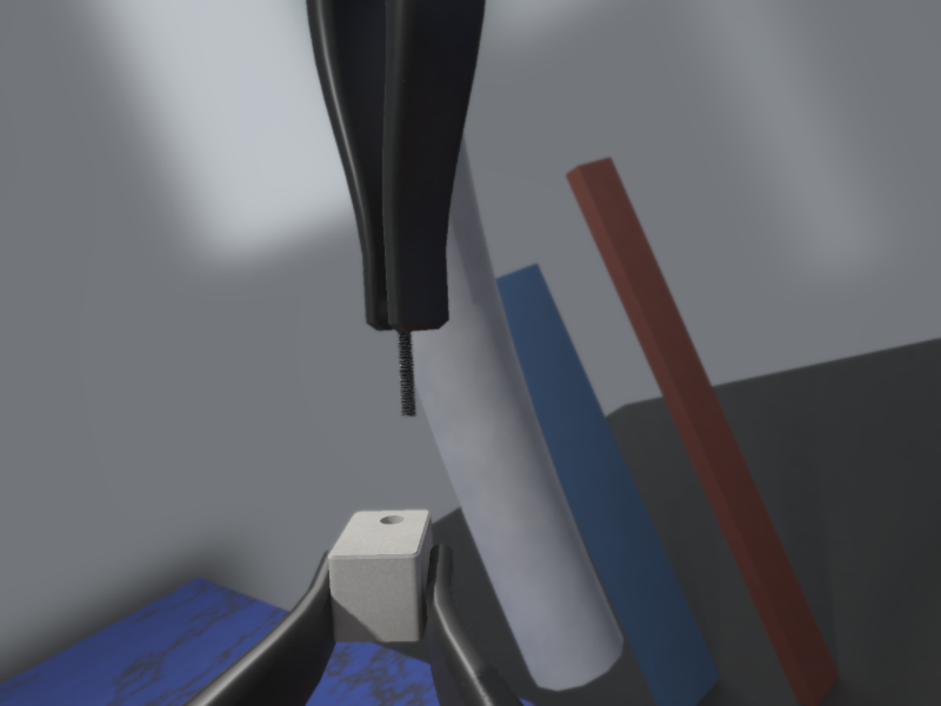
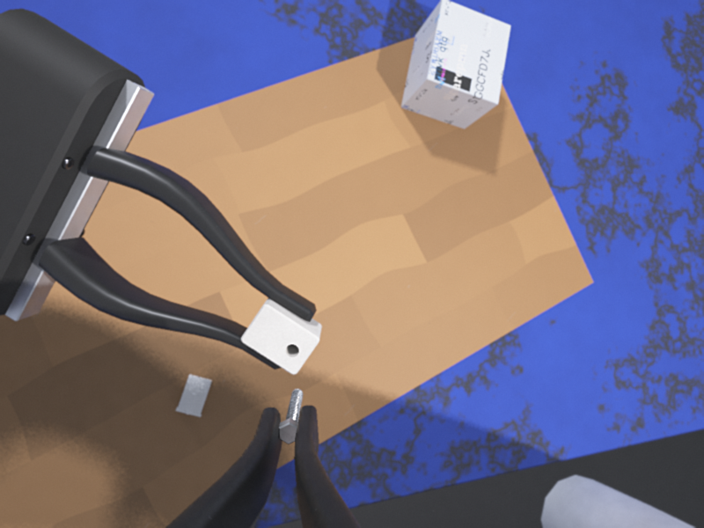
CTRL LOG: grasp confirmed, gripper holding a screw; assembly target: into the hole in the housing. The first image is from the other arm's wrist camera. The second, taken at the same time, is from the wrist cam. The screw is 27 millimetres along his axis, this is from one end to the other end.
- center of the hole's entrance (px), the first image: (392,519)
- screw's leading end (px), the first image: (408,415)
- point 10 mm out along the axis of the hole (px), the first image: (389,477)
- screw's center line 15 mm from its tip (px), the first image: (405,353)
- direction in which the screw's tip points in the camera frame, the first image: [0.04, 1.00, 0.08]
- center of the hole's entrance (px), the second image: (292,350)
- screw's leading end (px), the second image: (297,393)
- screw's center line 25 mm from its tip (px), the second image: (289,430)
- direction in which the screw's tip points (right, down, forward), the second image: [-0.02, -0.17, 0.99]
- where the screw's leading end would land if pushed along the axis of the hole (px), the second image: (303,369)
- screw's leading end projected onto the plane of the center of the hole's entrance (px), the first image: (413,507)

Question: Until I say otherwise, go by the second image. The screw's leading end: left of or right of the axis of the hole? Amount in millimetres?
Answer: right, 6.3 mm

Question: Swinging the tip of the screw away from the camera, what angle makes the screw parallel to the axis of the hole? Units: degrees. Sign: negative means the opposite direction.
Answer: 0

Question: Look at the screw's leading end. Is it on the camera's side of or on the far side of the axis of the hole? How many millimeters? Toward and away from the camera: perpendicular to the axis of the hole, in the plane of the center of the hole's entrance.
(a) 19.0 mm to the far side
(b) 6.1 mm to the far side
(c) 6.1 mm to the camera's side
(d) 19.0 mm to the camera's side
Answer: b

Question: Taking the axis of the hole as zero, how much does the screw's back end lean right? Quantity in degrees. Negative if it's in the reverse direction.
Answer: 1
